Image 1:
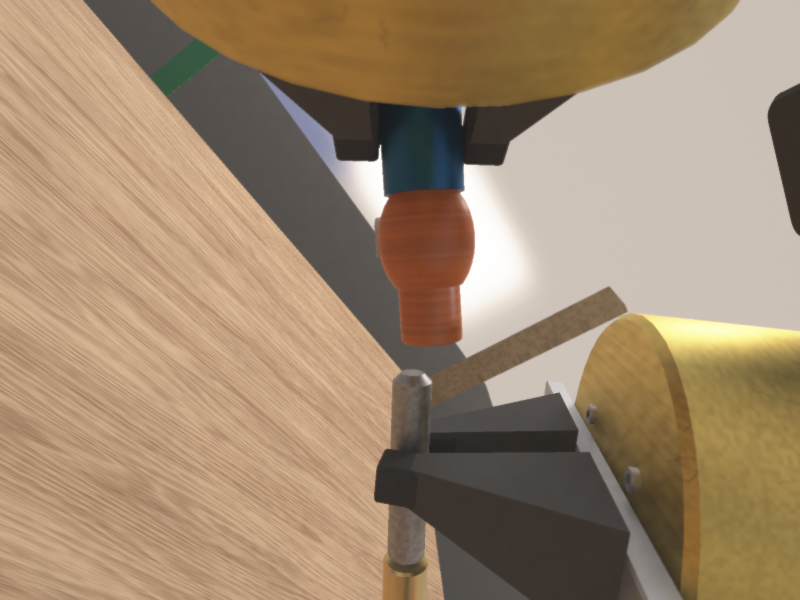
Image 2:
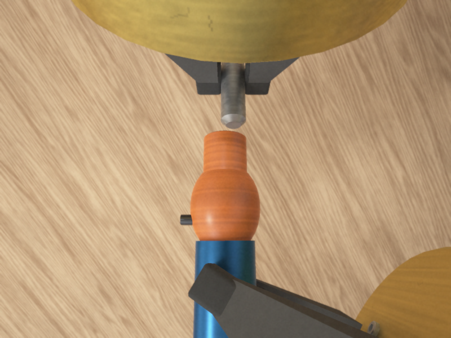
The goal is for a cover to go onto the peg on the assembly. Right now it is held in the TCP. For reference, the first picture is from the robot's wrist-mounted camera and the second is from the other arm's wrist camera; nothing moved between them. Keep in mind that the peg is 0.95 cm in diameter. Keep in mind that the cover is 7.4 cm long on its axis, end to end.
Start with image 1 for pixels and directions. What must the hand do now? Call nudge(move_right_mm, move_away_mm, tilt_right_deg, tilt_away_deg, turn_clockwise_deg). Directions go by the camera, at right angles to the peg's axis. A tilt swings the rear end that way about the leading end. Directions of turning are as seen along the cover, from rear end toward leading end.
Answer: nudge(-4.3, -2.5, 5, 0, 0)

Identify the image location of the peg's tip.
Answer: (412, 372)

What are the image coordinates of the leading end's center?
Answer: (432, 339)

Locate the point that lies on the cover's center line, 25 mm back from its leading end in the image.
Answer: (426, 234)

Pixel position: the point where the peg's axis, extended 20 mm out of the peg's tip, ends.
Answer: (415, 289)

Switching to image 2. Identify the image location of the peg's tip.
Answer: (233, 125)

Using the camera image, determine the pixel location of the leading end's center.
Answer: (225, 138)

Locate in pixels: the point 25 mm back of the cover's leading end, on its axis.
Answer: (225, 211)

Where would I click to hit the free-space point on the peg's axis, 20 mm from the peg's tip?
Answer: (233, 176)

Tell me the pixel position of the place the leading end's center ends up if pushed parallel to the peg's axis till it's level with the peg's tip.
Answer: (225, 119)

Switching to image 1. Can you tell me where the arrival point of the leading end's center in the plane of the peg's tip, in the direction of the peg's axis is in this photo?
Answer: (430, 370)

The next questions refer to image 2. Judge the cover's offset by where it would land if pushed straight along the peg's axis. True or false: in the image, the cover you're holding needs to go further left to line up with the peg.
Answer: False
